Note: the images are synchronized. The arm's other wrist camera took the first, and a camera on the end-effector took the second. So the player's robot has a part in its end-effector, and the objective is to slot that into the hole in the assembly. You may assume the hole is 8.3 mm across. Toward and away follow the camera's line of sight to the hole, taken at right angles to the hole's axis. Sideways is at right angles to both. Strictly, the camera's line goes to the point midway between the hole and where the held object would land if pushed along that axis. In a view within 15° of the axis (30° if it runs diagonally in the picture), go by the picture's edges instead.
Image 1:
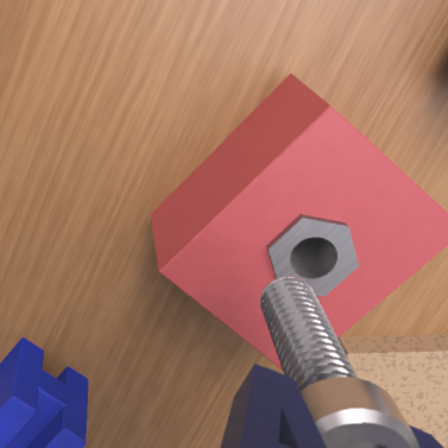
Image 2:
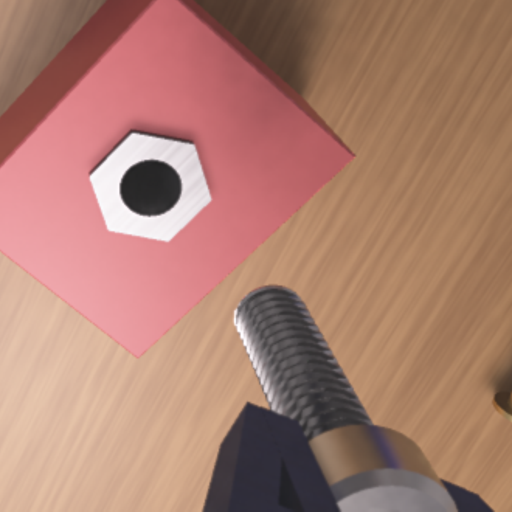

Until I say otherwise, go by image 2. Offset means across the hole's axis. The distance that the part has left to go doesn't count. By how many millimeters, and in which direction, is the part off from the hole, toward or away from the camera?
8.7 mm away from the camera
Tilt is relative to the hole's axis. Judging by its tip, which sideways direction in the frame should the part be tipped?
Right
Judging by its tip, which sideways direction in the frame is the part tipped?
Left
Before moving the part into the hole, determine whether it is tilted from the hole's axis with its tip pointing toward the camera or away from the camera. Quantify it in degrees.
1.6° toward
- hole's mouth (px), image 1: (313, 258)
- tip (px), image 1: (287, 299)
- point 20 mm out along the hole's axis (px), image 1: (357, 328)
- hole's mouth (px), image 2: (150, 188)
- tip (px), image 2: (269, 314)
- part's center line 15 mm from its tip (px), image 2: (316, 410)
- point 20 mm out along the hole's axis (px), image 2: (171, 266)
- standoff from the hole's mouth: 20.7 mm
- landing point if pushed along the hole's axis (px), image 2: (230, 225)
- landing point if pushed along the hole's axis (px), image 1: (254, 230)
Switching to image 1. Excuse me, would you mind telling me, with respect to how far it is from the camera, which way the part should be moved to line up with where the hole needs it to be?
Farther from the camera
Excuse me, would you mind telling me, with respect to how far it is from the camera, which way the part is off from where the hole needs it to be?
Too near the camera
